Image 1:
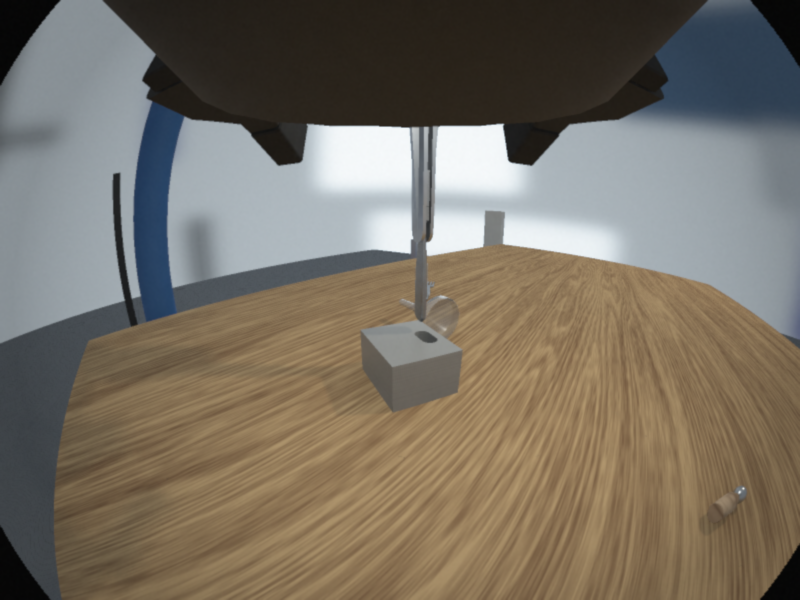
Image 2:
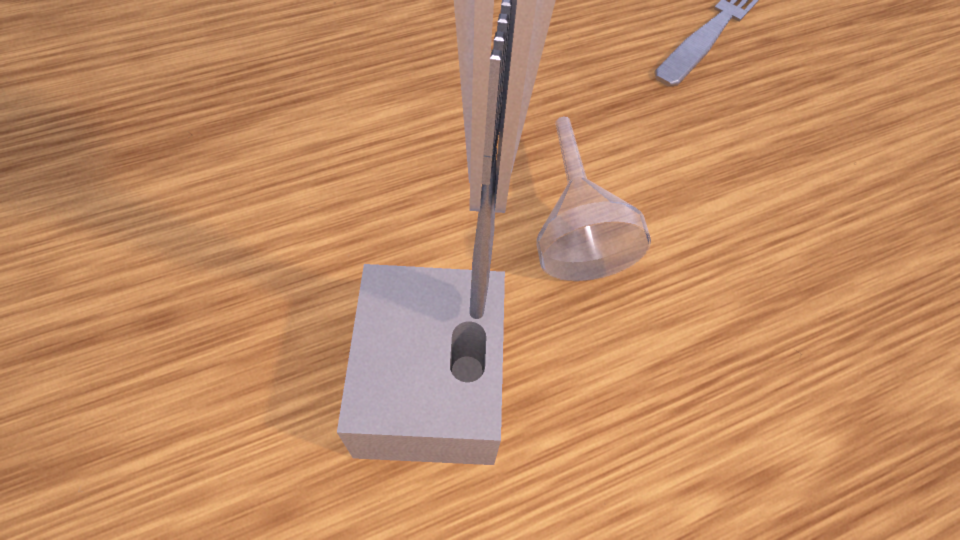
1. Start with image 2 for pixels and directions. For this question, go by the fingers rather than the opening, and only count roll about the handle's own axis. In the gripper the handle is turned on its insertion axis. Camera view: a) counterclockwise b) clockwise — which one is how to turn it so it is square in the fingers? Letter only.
a
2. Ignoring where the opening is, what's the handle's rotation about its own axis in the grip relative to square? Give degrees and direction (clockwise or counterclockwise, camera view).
6° clockwise
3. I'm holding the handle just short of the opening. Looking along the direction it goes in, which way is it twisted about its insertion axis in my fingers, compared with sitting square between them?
Clockwise
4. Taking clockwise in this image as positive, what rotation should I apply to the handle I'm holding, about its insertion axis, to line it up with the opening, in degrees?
-6°
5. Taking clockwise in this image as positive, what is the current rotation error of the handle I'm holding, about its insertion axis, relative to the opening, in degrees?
+6°
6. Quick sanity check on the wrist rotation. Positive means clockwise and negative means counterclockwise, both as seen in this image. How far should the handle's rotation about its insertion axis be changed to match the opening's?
-6°
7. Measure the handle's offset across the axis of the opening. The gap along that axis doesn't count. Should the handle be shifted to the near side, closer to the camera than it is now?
Yes
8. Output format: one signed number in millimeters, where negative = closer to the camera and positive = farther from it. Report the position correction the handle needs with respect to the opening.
-15.4
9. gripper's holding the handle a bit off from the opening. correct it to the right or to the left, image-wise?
to the left
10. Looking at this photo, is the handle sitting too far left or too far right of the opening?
It's sitting too far right.
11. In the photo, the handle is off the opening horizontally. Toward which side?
The right side
